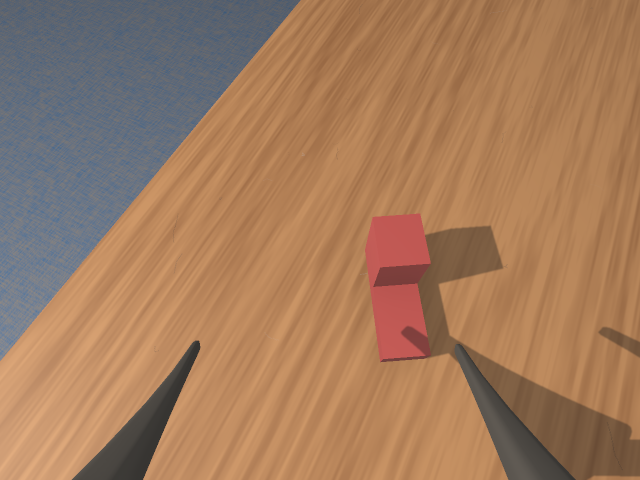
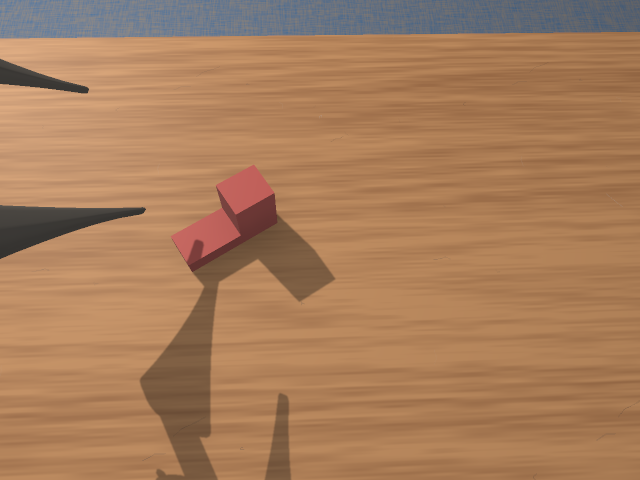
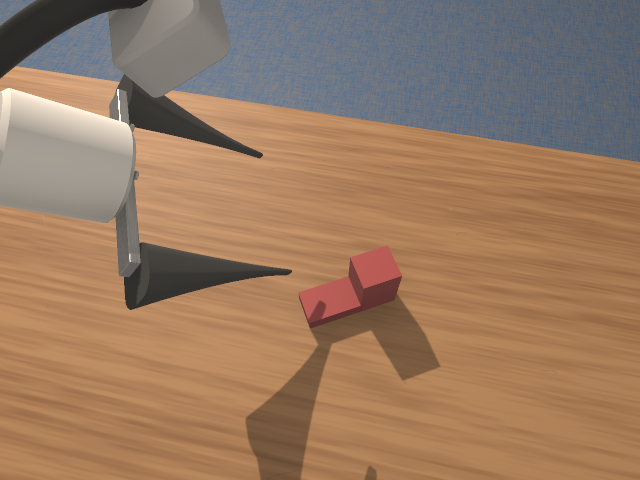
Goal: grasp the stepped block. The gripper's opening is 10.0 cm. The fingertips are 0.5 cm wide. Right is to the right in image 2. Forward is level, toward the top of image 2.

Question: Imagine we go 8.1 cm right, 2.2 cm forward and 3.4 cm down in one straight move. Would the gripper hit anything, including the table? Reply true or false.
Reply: false
